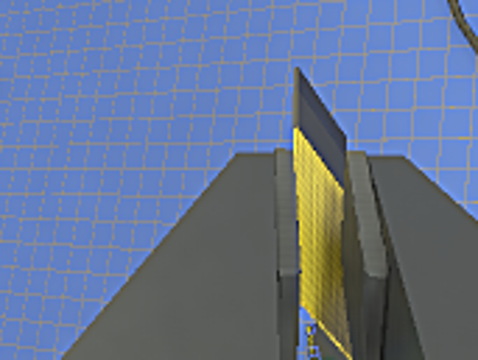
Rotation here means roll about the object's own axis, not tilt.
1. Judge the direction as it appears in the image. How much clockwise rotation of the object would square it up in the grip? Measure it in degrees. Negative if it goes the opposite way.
+27.8
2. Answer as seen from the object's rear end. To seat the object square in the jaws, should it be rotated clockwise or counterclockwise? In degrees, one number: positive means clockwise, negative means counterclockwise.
+27.8
